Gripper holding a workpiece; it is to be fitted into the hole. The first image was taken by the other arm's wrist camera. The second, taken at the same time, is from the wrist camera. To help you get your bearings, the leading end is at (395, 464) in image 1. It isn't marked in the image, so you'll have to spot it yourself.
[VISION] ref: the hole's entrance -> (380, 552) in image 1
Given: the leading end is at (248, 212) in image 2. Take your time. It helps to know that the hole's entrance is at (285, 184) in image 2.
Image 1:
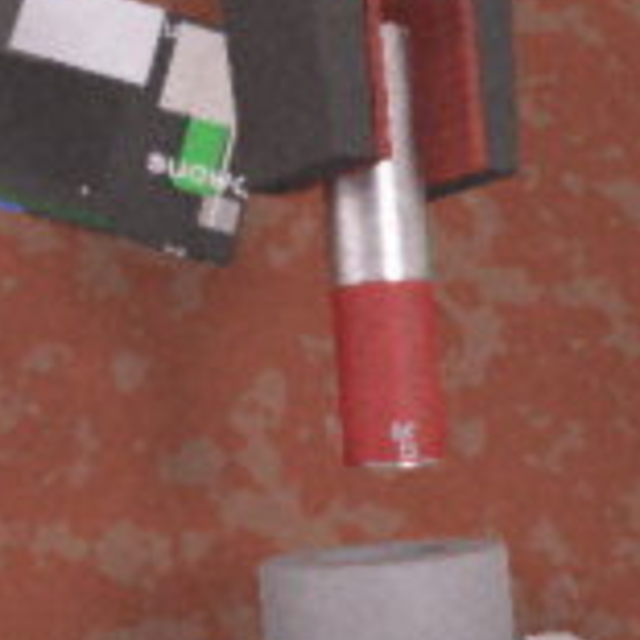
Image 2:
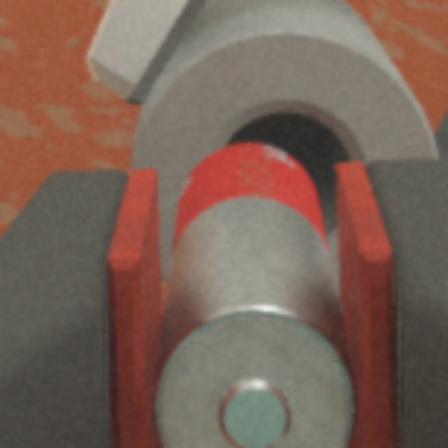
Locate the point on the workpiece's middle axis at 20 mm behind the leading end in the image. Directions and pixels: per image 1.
(379, 269)
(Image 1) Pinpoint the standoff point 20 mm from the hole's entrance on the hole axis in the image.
(362, 352)
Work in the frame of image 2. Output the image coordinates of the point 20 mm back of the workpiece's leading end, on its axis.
(250, 284)
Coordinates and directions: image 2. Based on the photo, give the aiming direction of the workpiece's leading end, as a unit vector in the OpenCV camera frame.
[0.00, 0.00, 1.00]
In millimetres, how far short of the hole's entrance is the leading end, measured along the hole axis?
9 mm
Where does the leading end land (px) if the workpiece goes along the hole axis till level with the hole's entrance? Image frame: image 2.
(245, 187)
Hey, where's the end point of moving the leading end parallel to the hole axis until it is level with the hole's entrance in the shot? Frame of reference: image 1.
(402, 548)
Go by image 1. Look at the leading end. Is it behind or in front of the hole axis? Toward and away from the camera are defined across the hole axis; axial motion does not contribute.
Behind
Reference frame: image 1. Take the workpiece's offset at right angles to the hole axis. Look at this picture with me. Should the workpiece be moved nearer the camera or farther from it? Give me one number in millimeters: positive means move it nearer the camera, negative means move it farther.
+2 mm
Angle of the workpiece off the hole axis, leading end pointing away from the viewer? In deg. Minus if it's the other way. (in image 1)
-1
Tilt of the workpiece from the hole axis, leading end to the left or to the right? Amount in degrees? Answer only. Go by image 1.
1 degree left
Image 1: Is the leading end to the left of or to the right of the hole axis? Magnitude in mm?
2 mm right
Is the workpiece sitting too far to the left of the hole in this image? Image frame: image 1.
No
